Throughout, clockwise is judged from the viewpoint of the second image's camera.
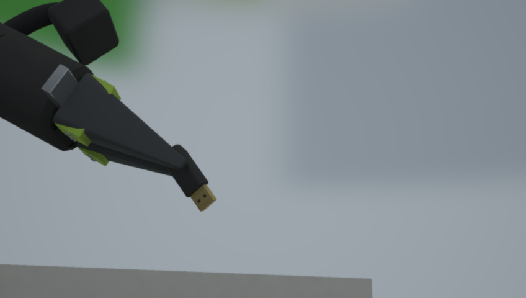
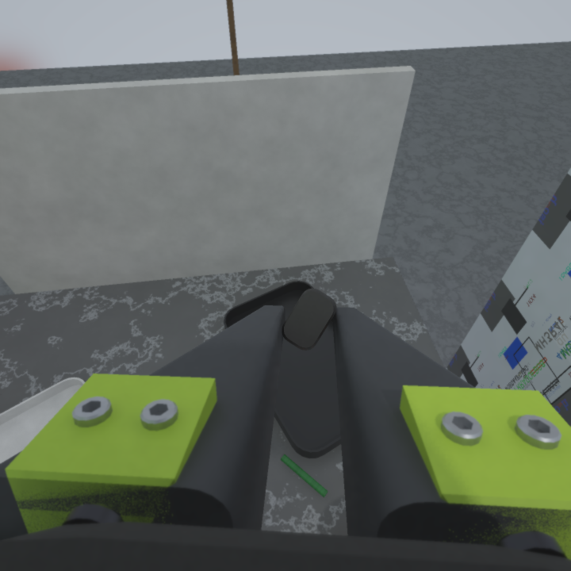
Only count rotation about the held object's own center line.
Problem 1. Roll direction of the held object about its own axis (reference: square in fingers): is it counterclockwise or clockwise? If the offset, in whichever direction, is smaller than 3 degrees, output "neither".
clockwise
